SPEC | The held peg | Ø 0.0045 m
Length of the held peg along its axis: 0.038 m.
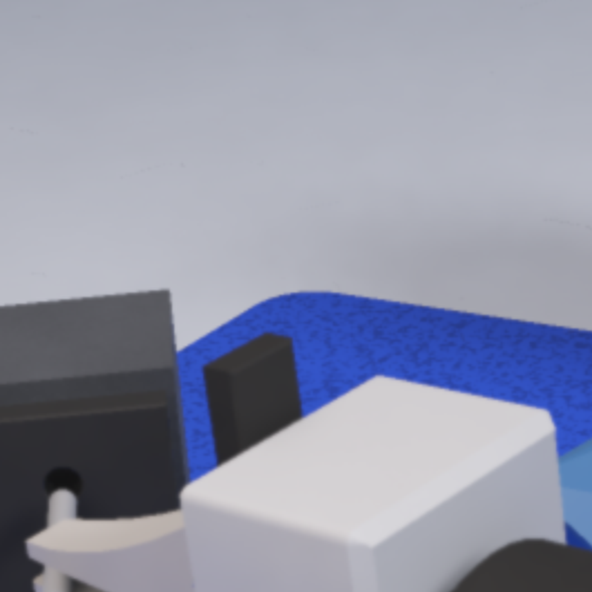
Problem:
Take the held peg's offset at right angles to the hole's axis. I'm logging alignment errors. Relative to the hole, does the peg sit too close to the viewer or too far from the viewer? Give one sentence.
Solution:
It sits too far from the viewer.
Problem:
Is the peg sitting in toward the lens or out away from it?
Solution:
out
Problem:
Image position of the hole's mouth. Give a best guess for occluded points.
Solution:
(63,485)
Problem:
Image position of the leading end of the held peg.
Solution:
(63,501)
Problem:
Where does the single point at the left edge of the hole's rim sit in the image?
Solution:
(44,484)
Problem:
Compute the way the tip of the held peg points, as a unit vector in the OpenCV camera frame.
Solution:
[-0.01, -0.38, 0.93]
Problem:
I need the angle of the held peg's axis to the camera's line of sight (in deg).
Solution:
25°
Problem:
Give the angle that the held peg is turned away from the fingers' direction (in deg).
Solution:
46°
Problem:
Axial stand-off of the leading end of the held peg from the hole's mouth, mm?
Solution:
3.6 mm
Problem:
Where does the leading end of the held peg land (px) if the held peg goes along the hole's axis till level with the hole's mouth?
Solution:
(63,492)
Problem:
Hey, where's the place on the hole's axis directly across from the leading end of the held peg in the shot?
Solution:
(62,494)
